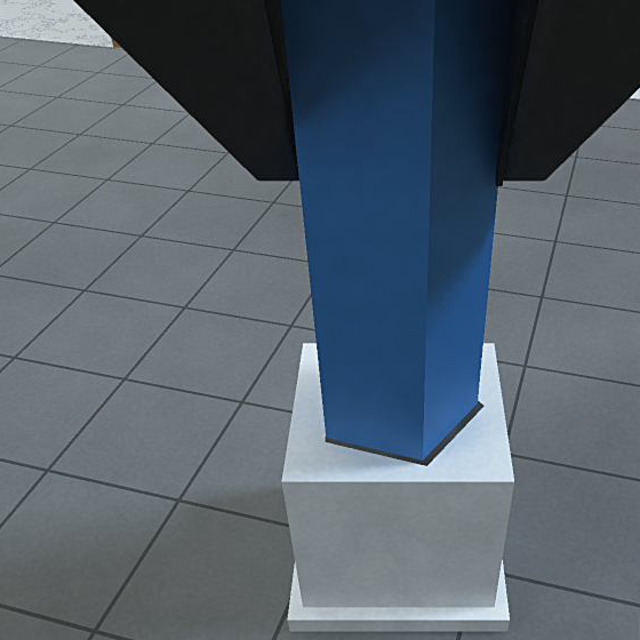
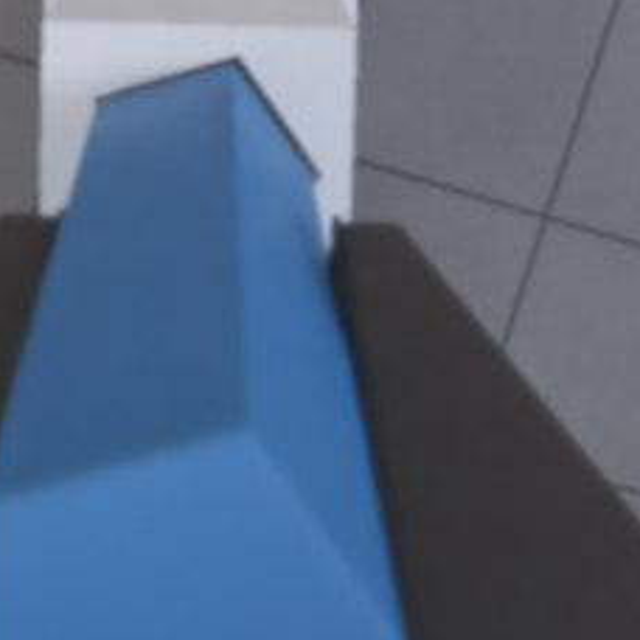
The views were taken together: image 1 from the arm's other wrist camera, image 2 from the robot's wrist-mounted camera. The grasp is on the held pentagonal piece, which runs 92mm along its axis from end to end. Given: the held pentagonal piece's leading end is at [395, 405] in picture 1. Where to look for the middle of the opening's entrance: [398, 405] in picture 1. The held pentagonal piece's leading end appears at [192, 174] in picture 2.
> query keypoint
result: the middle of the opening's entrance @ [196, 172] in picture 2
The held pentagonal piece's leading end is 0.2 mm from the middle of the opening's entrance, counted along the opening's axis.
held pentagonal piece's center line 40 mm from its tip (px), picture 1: [392, 96]
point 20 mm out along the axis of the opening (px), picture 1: [397, 276]
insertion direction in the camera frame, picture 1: [0.00, 0.72, 0.69]
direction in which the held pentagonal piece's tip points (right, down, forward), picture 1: [0.00, 0.72, 0.69]
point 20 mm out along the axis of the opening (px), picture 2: [194, 230]
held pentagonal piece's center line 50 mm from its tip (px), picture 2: [183, 353]
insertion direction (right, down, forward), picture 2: [-0.02, -0.11, 0.99]
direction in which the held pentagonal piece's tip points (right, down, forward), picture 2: [-0.01, -0.11, 0.99]
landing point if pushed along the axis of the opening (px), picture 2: [192, 174]
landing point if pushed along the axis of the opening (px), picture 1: [395, 406]
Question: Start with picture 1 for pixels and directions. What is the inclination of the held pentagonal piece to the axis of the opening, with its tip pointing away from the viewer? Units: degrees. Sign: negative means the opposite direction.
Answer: 0
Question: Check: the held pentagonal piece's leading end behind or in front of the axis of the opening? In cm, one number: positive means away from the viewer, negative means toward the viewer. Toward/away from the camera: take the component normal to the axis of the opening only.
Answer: -0.01
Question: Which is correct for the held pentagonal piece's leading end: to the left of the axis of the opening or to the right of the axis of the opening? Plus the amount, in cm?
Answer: left, 0.03 cm
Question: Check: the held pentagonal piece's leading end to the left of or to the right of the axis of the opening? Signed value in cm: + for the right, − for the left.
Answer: -0.03
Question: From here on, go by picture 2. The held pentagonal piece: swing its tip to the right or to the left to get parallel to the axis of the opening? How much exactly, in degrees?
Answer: 0 degrees
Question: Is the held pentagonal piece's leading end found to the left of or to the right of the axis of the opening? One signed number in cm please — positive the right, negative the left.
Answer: -0.03
